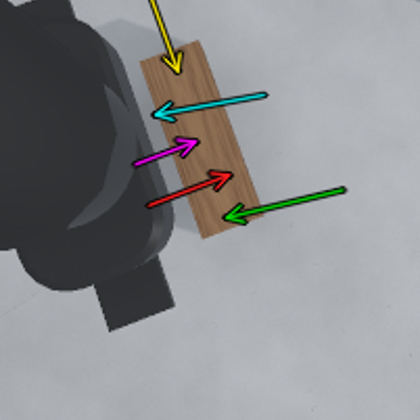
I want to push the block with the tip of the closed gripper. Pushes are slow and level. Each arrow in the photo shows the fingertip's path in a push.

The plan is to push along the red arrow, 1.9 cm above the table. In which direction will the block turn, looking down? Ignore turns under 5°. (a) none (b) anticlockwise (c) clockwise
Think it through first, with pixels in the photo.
The push goes from [148, 205] to [229, 175].
In the photo, it goes mostly right.
The center of mass is at [202, 139].
The push's line passes below the center of mass.
Pushing right, below the center of mass, turns it counterclockwise.
Answer: b
